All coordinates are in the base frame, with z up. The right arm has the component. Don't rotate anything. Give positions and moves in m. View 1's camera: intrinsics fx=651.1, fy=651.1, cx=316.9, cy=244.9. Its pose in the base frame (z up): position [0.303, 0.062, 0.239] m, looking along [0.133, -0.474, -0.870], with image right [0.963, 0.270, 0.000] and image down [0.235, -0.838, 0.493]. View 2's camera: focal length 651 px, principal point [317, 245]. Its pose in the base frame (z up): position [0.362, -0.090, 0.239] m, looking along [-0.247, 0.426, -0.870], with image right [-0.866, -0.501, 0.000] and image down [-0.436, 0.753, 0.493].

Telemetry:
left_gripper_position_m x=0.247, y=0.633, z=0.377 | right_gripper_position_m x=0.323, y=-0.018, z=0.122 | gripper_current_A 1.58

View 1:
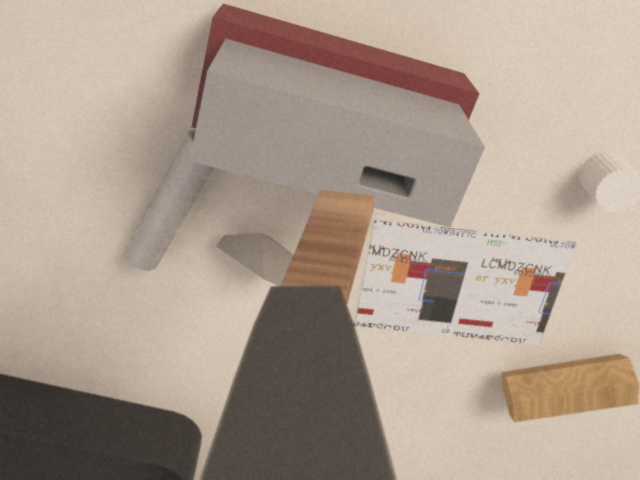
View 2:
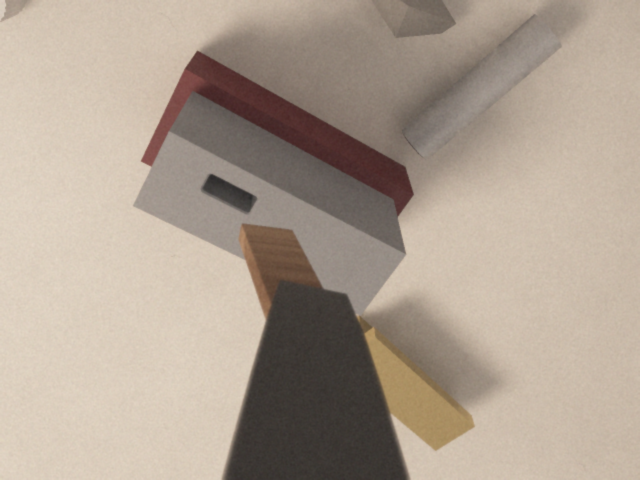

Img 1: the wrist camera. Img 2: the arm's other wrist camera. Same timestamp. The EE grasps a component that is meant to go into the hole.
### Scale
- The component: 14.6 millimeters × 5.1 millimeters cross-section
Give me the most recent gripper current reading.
1.58 A

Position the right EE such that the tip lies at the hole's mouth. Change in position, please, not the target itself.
x=0.012, y=0.001, z=-0.016

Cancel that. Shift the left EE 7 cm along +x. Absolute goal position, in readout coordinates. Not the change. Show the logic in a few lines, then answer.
Now at x=0.247, y=0.633, z=0.377
Move by x=0.070, y=0.000, z=0.000
x: 0.247 + 0.070 = 0.317
y: 0.633 + 0.000 = 0.633
z: 0.377 + 0.000 = 0.377
Answer: x=0.317, y=0.633, z=0.377
